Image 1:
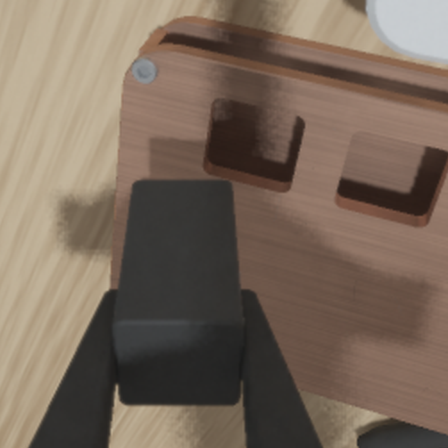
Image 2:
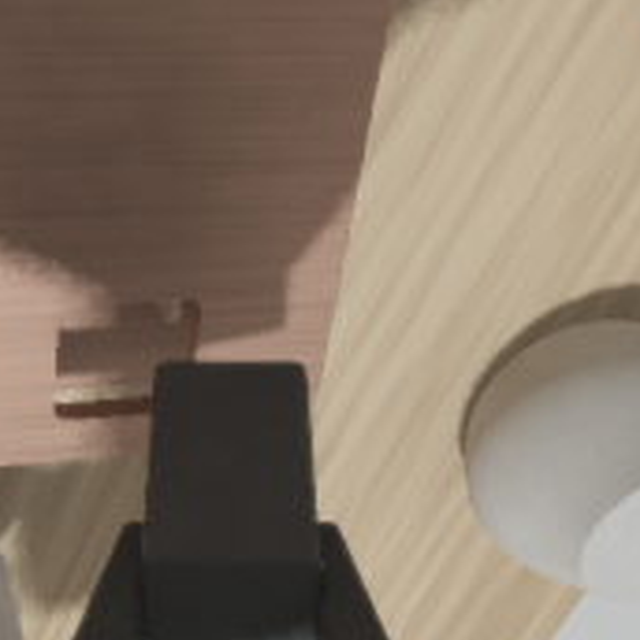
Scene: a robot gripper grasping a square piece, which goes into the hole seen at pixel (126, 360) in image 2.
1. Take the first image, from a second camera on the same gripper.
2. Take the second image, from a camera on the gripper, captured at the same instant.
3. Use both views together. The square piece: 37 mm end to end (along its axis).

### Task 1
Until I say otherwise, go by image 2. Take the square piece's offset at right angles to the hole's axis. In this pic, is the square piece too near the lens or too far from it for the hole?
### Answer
Too near

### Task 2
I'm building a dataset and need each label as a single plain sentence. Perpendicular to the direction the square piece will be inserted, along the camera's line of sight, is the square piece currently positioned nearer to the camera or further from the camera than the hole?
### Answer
It is positioned nearer to the camera.

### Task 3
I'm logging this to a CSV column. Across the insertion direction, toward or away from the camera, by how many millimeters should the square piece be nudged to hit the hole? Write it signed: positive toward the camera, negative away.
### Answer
-3

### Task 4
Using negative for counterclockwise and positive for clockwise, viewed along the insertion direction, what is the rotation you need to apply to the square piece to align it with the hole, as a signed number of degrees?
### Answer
+7°

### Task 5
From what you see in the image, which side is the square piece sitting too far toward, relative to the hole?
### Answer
The right

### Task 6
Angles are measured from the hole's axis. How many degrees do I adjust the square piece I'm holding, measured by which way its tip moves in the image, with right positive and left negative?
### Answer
-14°

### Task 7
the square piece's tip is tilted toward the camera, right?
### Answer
no

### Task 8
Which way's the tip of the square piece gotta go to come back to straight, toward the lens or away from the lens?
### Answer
Toward

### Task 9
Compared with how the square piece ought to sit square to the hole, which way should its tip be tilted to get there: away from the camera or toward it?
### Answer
Toward it
